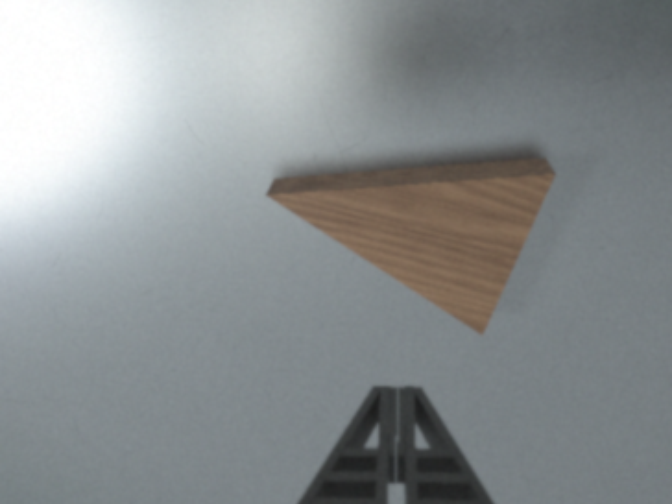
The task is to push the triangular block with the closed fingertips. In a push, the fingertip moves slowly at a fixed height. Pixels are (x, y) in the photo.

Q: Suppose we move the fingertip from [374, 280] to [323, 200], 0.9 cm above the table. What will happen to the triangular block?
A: It slides, and turns clockwise by about 15° (seen from above).

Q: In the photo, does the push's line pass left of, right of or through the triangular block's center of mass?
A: Left of it

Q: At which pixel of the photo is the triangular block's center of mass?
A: [434, 230]

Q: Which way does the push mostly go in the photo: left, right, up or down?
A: up
